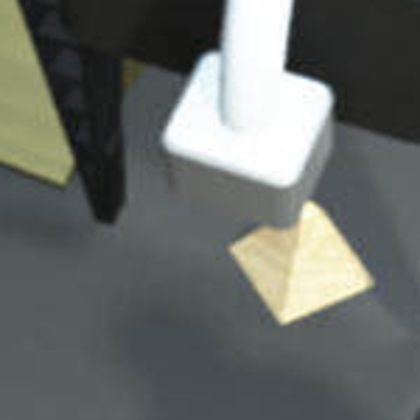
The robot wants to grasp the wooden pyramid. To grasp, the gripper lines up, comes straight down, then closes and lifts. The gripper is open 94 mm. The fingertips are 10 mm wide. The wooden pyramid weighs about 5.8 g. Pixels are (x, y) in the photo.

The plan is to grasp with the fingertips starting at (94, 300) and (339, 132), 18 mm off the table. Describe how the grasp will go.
The fingers miss it, and close on air.
